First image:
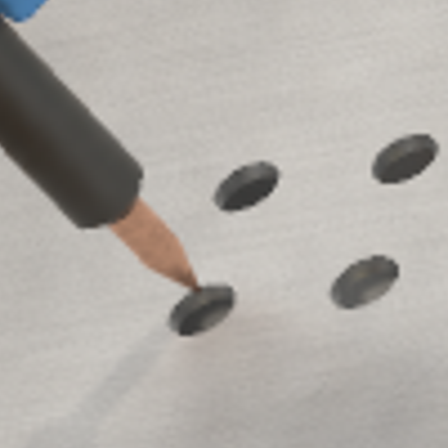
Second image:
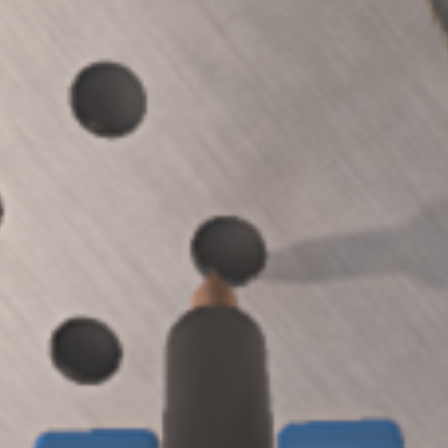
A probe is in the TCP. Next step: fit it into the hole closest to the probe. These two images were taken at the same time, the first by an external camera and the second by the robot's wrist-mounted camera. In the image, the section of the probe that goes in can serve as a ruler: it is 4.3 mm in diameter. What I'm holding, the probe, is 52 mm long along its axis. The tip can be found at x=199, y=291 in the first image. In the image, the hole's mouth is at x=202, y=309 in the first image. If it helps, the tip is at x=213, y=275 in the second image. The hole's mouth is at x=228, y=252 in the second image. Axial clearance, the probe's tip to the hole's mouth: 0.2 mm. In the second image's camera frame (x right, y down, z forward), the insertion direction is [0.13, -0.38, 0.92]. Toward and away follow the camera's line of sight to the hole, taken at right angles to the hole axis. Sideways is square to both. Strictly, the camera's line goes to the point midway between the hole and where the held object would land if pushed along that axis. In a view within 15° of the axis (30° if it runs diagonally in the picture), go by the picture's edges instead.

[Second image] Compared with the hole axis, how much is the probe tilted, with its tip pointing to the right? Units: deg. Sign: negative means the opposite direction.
-12

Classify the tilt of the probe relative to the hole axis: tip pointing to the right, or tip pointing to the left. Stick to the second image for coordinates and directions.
left

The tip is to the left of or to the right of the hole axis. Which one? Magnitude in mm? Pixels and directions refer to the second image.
0 mm

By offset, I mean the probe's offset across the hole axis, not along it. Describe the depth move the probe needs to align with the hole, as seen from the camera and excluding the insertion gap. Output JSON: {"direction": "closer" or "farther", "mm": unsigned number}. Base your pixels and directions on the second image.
{"direction": "closer", "mm": 3}
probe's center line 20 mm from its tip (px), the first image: x=80, y=166
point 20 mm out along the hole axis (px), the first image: x=119, y=160
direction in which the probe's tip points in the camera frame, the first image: [0.53, 0.70, 0.48]
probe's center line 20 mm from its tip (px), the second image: x=216, y=371
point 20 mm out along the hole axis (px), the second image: x=186, y=328
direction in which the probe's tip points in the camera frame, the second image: [-0.07, -0.45, 0.89]
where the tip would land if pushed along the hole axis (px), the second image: x=213, y=274
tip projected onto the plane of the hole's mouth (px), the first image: x=200, y=293

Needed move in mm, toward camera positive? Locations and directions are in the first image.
3 mm

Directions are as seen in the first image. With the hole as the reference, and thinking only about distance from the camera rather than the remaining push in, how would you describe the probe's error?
Further from the camera than the target

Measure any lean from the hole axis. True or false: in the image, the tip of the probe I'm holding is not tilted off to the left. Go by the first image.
True
